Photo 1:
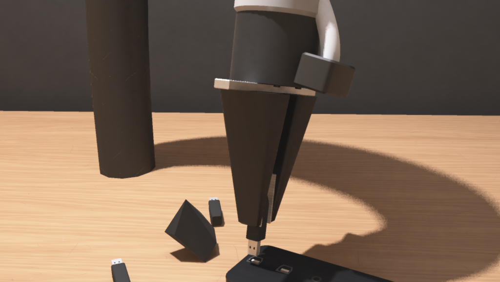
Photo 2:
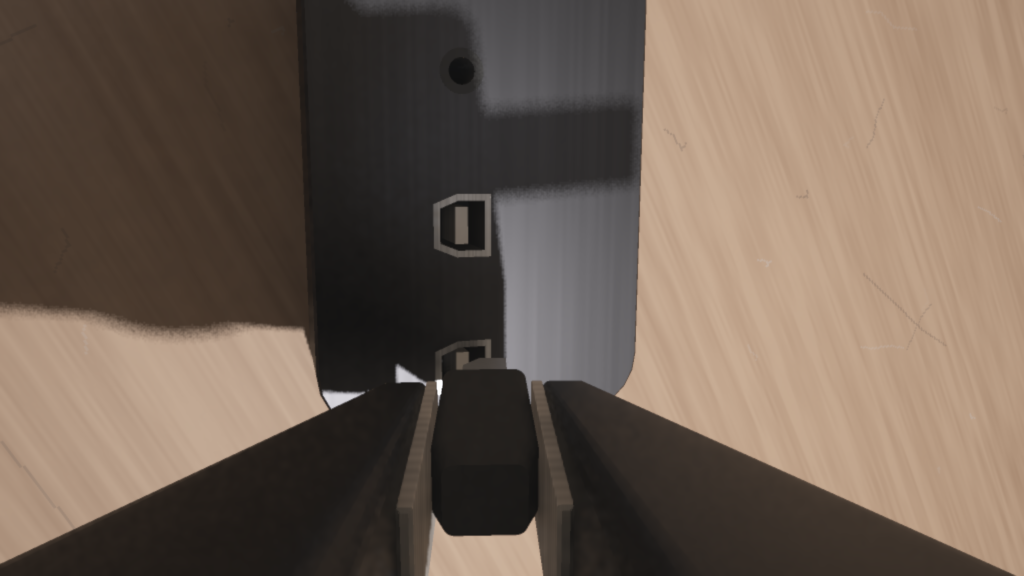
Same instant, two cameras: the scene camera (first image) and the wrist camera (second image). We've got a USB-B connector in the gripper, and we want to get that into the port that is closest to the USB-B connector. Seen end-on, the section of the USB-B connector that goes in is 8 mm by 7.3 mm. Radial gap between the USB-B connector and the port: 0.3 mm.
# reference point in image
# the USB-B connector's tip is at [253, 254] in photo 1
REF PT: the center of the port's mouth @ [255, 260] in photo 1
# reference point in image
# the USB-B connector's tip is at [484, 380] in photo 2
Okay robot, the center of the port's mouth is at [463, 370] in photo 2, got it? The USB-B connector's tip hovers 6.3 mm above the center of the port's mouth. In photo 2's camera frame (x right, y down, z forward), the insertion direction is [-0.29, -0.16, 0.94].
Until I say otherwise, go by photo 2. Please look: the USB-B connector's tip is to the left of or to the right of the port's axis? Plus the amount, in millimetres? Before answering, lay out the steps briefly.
Tip at [484, 380], port at [463, 370]
Gap along the axis ≈ 6.3 mm
Pushed straight in, it lands at [475, 370]
Its miss has a component of 11.7 px to the right
Scale that way ≈ 5.45 px/mm
Offset = 11.7 / 5.45 = 2.1 mm
Answer: 2.1 mm right
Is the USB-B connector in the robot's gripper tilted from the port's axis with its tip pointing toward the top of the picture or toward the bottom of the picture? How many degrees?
1° up
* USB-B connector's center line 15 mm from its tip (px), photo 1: [255, 234]
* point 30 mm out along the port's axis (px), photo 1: [255, 225]
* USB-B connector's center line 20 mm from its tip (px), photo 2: [484, 420]
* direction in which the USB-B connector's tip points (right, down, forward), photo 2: [-0.04, -0.18, 0.98]
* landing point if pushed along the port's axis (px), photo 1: [254, 261]
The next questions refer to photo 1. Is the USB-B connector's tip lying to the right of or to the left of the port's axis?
left
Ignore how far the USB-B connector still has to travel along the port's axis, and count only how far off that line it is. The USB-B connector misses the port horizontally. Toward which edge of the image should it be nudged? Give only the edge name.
right
